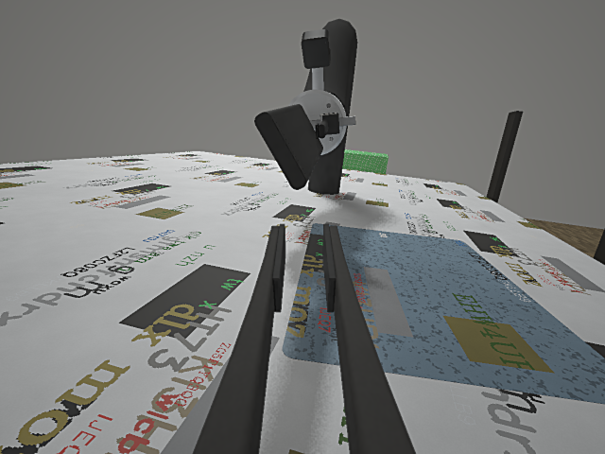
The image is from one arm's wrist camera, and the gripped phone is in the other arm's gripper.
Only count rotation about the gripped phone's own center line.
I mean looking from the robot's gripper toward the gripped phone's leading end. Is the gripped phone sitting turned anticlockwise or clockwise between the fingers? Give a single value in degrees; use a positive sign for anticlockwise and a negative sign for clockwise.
-23.4
